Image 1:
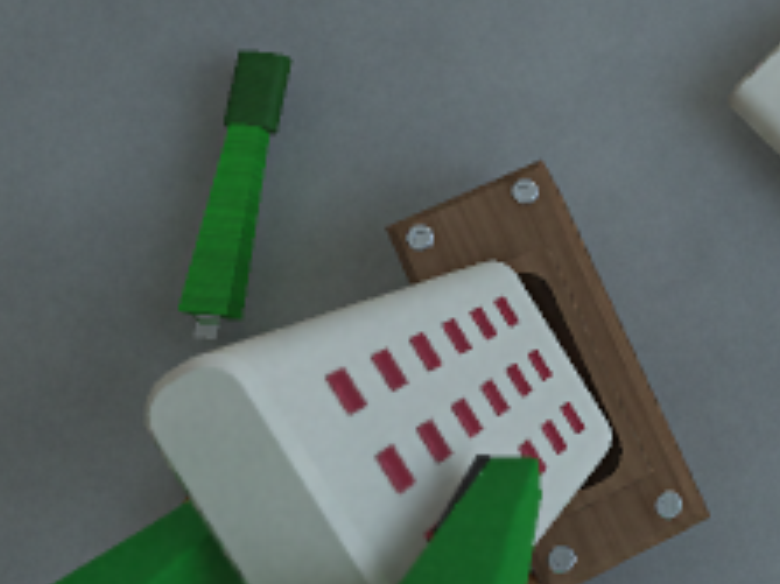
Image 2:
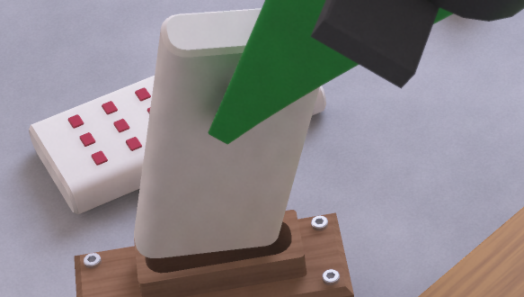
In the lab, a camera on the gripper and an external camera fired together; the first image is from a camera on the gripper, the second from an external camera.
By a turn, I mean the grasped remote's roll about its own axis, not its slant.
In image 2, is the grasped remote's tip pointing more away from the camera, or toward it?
away
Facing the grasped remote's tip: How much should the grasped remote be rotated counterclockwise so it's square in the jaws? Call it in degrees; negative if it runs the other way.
31
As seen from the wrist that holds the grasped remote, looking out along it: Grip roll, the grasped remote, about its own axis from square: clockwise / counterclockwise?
counterclockwise
